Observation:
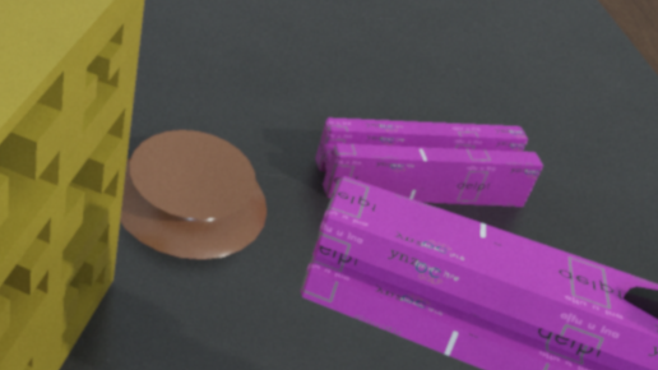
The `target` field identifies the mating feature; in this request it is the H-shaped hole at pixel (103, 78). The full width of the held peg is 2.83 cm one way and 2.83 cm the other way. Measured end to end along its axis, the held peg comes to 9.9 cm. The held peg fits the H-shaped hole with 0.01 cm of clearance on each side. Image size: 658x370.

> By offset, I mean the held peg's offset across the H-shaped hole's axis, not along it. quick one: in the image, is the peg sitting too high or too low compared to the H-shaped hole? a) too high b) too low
b
